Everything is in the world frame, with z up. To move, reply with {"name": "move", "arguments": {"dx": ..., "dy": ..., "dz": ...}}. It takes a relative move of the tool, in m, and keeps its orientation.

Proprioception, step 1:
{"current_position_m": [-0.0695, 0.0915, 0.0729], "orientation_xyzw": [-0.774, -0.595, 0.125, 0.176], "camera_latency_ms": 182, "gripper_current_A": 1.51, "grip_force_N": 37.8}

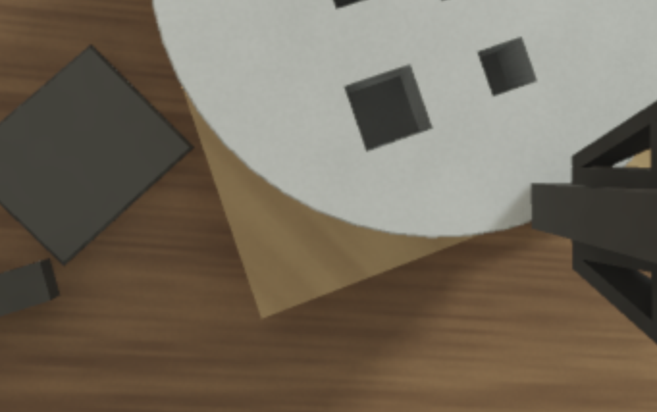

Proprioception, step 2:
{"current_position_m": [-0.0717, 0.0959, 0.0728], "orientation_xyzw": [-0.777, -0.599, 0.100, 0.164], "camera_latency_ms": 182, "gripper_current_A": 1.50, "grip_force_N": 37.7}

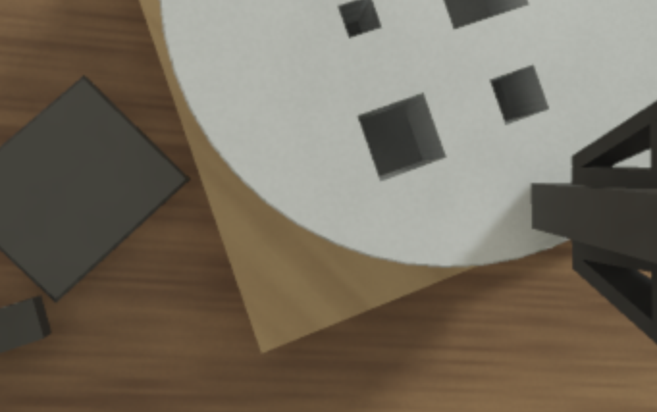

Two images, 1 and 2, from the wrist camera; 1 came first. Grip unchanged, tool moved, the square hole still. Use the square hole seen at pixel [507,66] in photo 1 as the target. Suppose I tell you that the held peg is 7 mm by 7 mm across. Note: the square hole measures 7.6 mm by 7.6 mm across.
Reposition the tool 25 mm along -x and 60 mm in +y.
{"name": "move", "arguments": {"dx": -0.0250, "dy": 0.0600, "dz": 0.0000}}
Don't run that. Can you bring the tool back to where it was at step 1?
{"name": "move", "arguments": {"dx": 0.0022, "dy": -0.0044, "dz": 0.0001}}
